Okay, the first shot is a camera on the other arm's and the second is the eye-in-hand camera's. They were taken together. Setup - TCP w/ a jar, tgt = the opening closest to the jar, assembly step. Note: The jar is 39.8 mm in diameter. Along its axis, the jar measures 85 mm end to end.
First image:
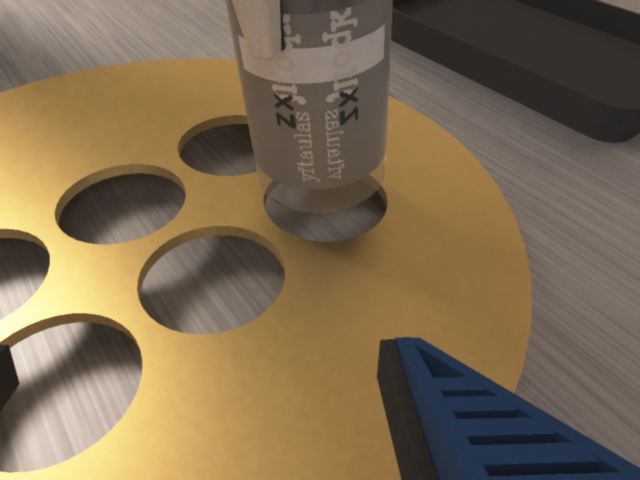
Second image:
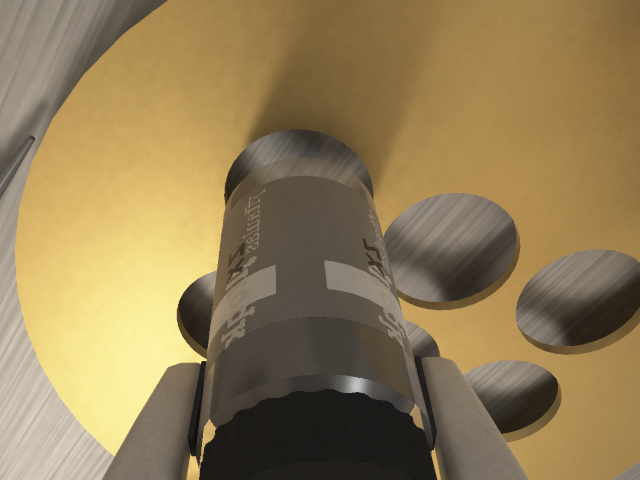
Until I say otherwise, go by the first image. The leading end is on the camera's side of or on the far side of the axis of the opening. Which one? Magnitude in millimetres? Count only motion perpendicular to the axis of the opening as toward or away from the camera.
0.2 mm to the camera's side
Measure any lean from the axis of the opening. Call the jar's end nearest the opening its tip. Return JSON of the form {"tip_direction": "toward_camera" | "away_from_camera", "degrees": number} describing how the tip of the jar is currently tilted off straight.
{"tip_direction": "away_from_camera", "degrees": 2}
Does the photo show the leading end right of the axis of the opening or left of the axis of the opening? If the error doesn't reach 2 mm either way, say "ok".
ok
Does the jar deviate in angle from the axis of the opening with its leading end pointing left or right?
Right
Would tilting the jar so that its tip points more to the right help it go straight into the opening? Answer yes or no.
no
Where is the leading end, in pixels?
[322, 174]
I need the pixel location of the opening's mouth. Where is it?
[325, 198]
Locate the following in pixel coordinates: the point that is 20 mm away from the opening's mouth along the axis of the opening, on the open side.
[326, 147]
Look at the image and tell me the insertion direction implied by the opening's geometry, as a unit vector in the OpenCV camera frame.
[-0.01, 0.72, 0.69]
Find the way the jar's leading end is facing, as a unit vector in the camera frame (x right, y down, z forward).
[0.06, 0.69, 0.72]
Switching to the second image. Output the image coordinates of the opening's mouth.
[298, 199]
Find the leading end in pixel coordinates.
[300, 221]
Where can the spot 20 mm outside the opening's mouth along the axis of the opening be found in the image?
[296, 238]
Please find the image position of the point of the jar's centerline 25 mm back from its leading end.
[304, 282]
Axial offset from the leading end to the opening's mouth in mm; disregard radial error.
9.9 mm
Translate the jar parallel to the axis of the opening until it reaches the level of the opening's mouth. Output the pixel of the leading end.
[301, 203]
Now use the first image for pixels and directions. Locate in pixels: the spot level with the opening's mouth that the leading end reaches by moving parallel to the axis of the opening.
[321, 198]
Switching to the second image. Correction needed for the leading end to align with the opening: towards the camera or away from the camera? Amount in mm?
1.1 mm towards
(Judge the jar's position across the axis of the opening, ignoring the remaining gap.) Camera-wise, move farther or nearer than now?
Nearer
